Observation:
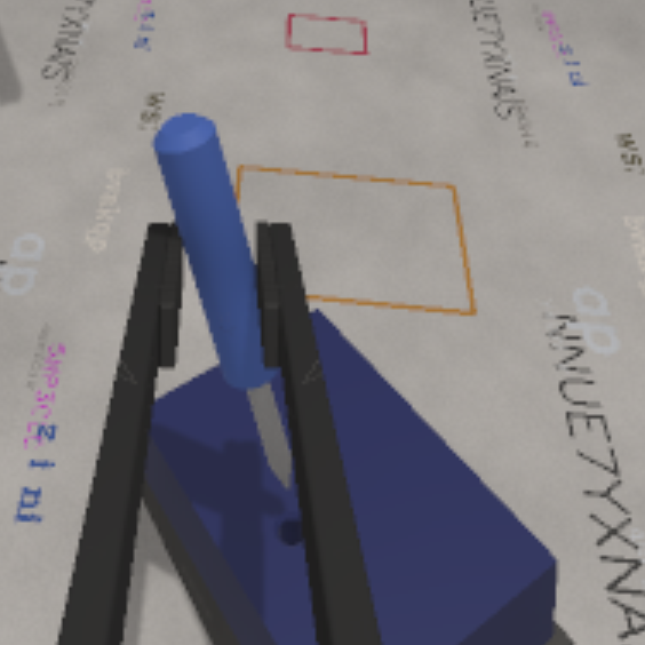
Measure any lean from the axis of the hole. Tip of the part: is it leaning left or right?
Right.
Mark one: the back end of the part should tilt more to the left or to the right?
right
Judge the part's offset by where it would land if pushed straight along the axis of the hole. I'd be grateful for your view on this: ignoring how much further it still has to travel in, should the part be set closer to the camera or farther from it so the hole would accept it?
closer
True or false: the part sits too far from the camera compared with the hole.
True
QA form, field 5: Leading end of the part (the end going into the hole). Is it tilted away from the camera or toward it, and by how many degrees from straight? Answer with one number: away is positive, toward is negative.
-5.0°
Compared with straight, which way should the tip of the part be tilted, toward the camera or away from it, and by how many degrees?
Away from the camera, 5.0°
